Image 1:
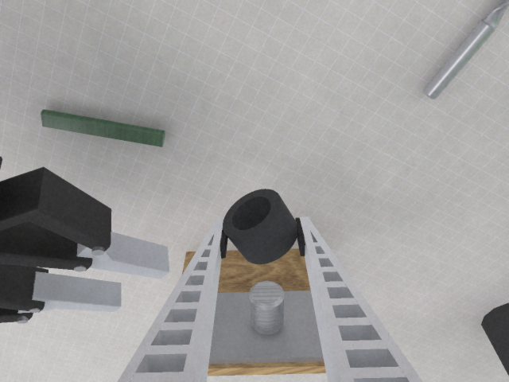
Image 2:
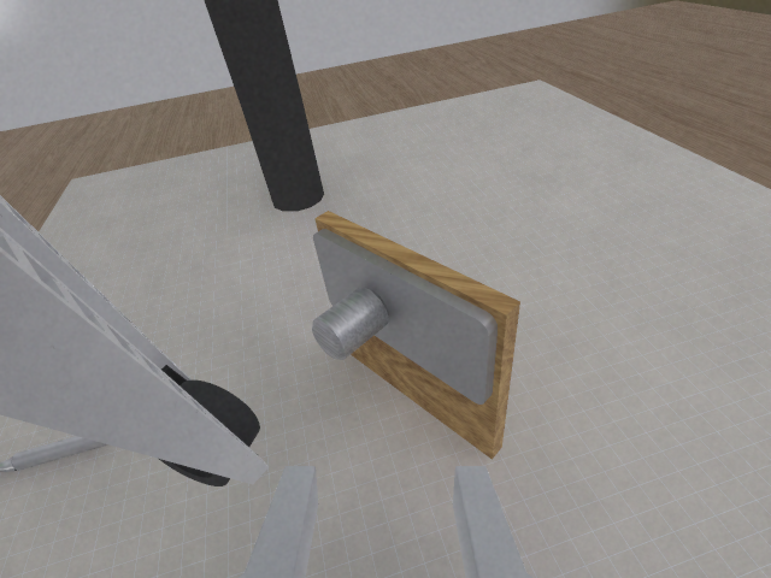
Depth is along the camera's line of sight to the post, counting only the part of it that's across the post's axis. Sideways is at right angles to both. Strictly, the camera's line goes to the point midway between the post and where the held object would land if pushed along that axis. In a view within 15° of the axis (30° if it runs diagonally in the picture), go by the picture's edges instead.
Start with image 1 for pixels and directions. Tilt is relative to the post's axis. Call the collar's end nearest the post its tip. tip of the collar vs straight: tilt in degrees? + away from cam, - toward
+2.2°
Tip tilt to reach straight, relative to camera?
2.2° toward the camera.
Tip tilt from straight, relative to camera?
2.2° away from the camera.
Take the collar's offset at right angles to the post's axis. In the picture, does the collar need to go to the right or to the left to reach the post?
It needs to go to the left.
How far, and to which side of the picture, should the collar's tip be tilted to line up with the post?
26.0° to the left
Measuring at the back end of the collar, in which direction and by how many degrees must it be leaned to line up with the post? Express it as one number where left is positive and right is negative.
-26.0°
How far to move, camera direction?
3.1 mm away from the camera.
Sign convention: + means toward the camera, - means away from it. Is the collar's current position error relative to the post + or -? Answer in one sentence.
The error is +.
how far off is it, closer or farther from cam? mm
closer, 3.1 mm
